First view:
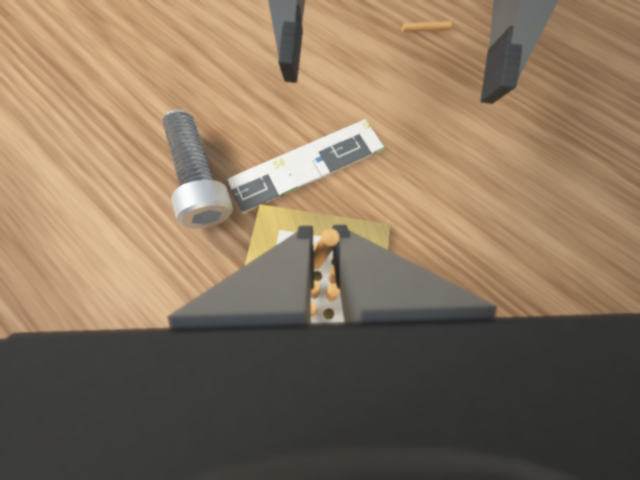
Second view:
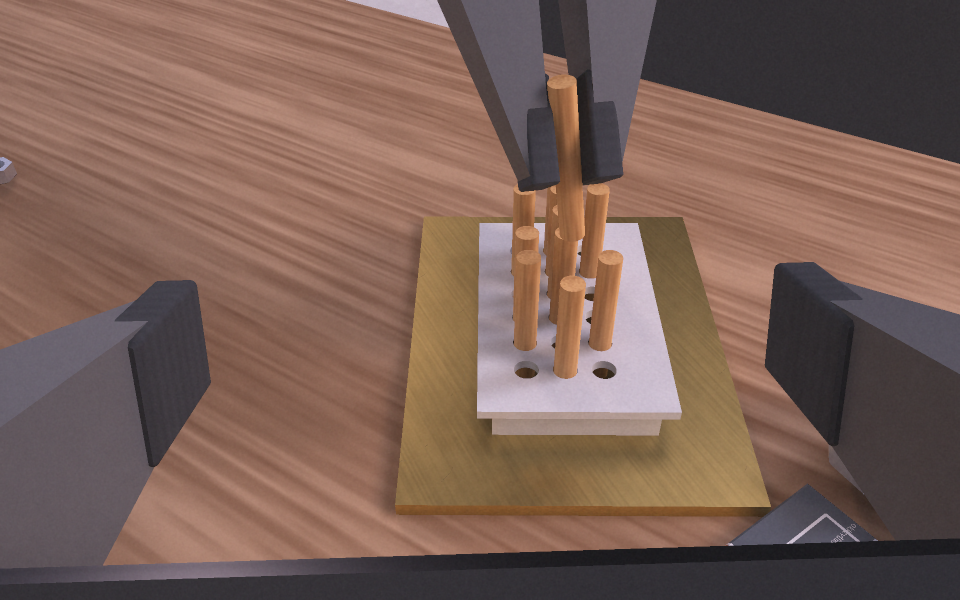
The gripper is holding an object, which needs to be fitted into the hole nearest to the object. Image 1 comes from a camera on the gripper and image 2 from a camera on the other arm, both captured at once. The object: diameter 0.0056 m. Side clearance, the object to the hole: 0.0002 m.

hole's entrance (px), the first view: (317, 276)
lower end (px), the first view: (316, 262)
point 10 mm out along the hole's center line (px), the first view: (316, 272)
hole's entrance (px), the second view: (562, 342)
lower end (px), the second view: (572, 233)
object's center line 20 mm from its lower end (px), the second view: (567, 157)
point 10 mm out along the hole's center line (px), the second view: (565, 312)
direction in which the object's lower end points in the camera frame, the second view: [0.13, 0.73, 0.67]
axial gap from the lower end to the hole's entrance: 0.0335 m
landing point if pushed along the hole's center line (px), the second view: (563, 342)
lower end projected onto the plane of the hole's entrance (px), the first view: (316, 275)
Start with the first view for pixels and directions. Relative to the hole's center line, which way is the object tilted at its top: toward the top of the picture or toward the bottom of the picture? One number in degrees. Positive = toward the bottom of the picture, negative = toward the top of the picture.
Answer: 0
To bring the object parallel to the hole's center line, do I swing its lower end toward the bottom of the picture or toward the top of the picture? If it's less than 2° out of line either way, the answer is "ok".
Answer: ok
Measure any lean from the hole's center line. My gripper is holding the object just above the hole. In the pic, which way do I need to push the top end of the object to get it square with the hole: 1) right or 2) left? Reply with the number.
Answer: 2
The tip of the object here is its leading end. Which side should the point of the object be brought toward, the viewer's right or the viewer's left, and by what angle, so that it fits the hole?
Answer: The viewer's right, 7°
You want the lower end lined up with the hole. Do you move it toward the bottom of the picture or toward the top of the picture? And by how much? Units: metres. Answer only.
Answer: 0.0001 m down
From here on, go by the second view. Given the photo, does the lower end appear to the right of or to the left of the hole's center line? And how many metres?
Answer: 0.0001 m right
